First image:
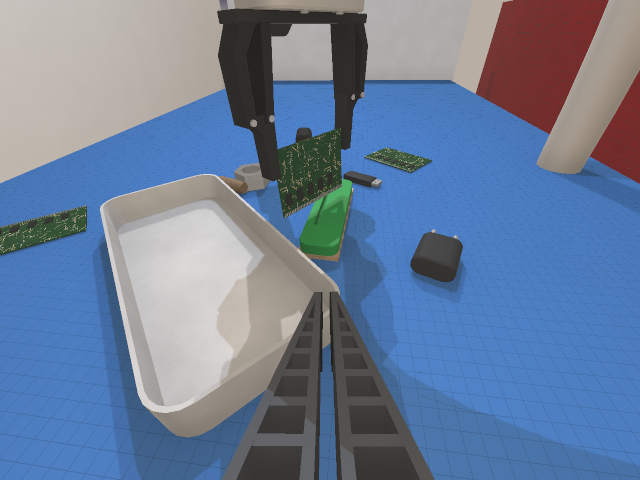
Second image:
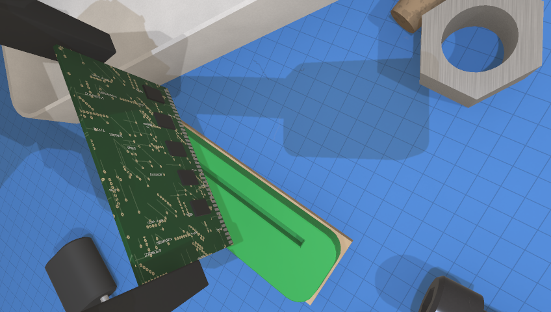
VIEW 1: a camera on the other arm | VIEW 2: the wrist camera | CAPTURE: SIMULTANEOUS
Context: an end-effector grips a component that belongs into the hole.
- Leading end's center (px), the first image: [315, 201]
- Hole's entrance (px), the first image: [323, 202]
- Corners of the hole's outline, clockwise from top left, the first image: [328, 184], [331, 184], [317, 224], [313, 224]
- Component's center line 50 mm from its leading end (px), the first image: [310, 150]
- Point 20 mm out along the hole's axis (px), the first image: [323, 184]
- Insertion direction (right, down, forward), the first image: [0.02, 0.79, 0.61]
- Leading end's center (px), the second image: [198, 163]
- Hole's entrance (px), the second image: [231, 191]
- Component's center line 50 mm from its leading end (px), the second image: [119, 158]
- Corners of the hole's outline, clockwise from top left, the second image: [173, 143], [303, 240], [299, 246], [170, 149]
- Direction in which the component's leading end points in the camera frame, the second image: [0.31, 0.05, 0.95]
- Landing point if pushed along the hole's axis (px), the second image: [210, 163]
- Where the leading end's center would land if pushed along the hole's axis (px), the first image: [315, 210]
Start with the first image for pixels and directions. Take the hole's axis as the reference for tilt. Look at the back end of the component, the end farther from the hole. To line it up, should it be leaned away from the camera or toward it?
Toward it
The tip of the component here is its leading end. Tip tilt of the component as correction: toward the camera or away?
As correction, the tip should be tilted 3° away from the camera.
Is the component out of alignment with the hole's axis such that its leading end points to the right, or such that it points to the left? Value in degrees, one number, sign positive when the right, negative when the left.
3
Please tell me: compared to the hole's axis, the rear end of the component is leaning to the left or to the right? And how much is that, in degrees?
Left, 3 deg
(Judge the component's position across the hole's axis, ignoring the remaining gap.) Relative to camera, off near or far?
Near
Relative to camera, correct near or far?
Far
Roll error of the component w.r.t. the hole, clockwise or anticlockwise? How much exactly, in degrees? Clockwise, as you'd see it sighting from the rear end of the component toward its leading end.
Clockwise, 31 deg
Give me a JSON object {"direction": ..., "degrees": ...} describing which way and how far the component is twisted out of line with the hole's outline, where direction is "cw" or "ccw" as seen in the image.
{"direction": "cw", "degrees": 31}
